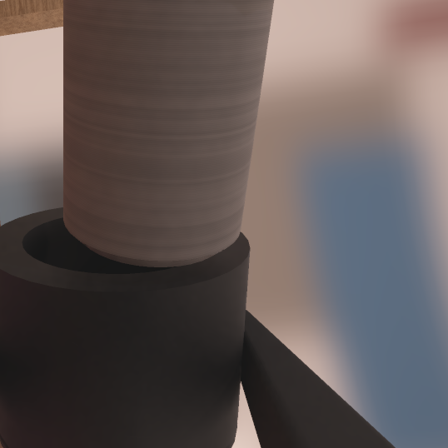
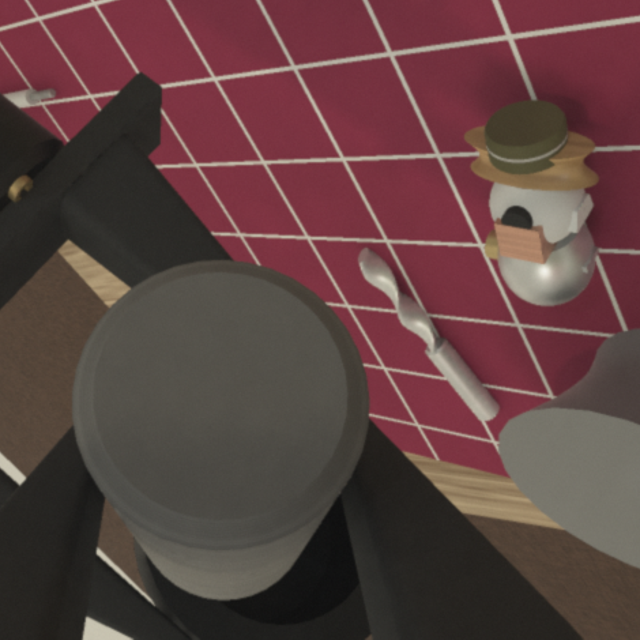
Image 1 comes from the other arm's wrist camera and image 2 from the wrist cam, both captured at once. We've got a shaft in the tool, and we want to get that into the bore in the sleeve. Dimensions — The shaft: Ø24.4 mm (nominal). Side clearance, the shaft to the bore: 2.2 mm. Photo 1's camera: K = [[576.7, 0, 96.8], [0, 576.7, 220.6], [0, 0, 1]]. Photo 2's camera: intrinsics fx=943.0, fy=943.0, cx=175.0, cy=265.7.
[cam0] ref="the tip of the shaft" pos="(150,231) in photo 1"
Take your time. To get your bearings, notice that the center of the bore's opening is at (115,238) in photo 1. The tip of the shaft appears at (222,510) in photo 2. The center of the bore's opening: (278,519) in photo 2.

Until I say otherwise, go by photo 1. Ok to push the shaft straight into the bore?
Not yet. Swing the shaft's rear end 3° left and 8° to the far side, pivoting on its tip. Shift the shaft 5.0 mm left and 7.2 mm to the far side. Then slide it straight in.
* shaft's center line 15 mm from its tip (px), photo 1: (157,127)
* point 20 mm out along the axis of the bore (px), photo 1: (115,107)
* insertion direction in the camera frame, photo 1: [0.01, 0.96, 0.30]
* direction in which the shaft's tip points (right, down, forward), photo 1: [-0.03, 0.91, 0.42]
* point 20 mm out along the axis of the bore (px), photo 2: (307,506)
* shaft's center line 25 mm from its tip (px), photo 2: (221,478)
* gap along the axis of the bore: 3.5 mm
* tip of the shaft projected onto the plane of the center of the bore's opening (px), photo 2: (219,512)
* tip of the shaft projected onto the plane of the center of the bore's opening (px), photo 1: (149,255)
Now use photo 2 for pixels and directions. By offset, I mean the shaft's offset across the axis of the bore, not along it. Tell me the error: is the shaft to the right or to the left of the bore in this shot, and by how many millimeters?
To the left, 8.7 millimeters
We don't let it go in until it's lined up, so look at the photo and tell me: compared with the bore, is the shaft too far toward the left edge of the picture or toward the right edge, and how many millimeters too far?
Toward the left edge, 8.7 mm
